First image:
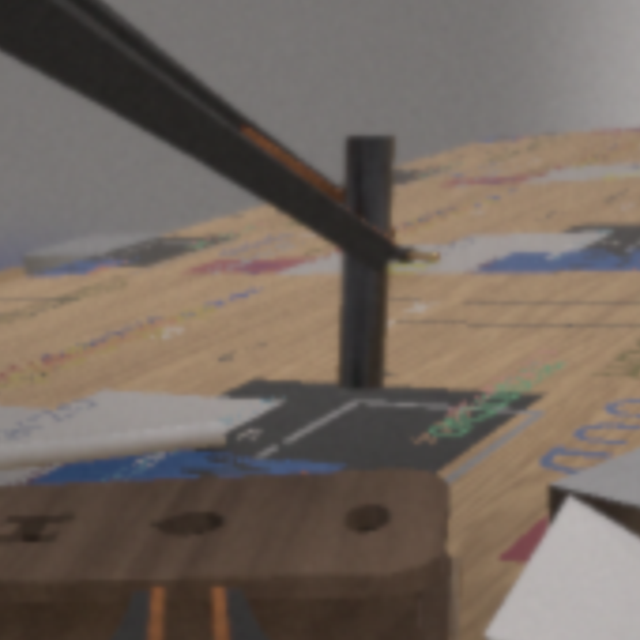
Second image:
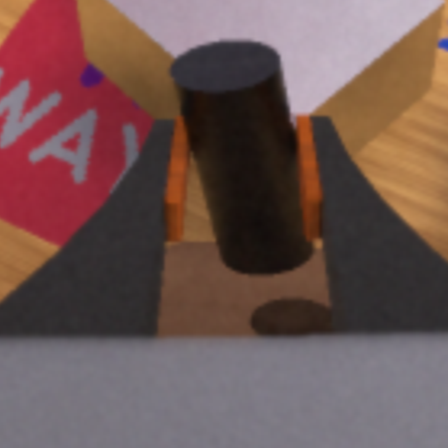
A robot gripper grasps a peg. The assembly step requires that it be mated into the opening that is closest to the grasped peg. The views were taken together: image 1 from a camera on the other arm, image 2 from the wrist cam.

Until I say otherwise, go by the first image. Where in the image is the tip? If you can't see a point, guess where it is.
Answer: (360, 385)

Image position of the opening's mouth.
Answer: (367, 517)

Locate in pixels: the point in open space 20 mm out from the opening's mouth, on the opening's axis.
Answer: (359, 400)

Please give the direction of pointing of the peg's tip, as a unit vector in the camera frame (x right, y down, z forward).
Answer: [0.01, 0.96, 0.27]

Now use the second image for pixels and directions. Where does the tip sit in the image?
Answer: (267, 251)

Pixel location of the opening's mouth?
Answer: (294, 322)

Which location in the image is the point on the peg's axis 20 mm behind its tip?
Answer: (246, 161)

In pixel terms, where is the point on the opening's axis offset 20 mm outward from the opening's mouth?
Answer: (298, 257)

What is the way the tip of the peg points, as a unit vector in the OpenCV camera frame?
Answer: [0.16, 0.63, 0.76]

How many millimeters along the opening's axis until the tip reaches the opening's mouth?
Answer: 21.5 mm

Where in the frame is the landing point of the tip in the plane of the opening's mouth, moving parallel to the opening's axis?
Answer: (266, 321)

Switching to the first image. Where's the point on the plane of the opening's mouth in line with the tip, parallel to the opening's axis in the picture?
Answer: (368, 509)

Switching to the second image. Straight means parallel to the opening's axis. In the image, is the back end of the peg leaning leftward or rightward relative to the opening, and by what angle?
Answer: Leftward, 8°

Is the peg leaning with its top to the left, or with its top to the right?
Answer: Top to the left

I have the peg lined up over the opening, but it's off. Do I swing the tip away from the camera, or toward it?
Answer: Away from the camera.

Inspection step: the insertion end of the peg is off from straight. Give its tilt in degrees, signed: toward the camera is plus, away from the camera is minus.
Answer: 5°
